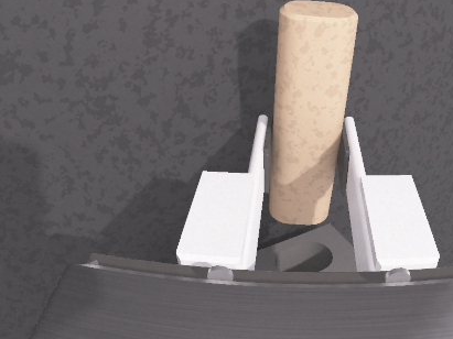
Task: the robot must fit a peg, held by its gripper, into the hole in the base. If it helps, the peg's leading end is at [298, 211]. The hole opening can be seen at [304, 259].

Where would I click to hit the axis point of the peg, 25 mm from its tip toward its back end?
[303, 162]
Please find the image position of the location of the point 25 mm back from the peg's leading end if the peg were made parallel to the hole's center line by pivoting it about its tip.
[300, 158]
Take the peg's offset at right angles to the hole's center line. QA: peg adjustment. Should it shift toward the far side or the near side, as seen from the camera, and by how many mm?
Near side, 5.0 mm
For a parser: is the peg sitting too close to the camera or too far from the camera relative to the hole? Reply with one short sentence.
It is too far from the camera.
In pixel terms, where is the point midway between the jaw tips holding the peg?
[305, 135]
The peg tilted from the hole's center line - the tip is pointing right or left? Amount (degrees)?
3° left
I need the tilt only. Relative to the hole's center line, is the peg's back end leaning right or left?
Right
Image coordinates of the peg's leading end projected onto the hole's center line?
[306, 220]
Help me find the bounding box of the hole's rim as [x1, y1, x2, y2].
[275, 241, 332, 278]
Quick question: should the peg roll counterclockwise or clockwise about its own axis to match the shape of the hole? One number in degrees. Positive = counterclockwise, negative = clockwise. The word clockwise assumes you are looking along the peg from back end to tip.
+31
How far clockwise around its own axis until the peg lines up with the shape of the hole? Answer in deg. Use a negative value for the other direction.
-31
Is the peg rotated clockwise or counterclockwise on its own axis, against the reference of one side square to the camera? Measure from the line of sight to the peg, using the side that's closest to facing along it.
Counterclockwise
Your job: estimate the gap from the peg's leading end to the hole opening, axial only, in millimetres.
22.0
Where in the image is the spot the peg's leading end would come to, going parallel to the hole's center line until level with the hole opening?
[297, 250]
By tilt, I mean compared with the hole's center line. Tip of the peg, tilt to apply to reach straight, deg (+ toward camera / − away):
5°
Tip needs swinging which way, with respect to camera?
Toward the camera.
